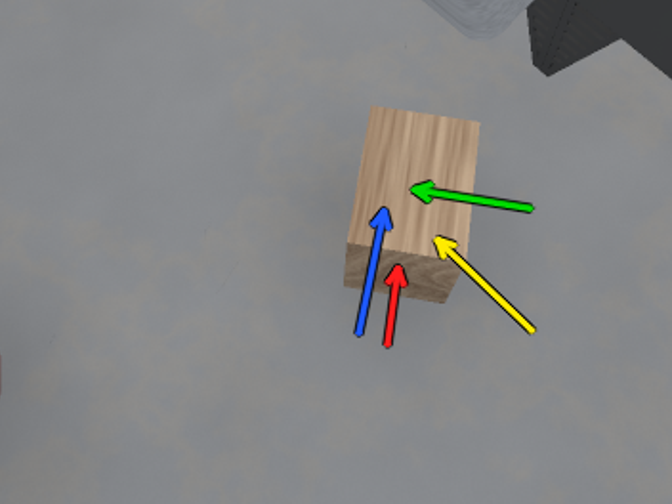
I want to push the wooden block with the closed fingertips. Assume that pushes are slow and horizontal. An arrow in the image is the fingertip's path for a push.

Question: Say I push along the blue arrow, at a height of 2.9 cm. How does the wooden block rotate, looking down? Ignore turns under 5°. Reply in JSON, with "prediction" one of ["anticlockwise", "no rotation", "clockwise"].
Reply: {"prediction": "clockwise"}
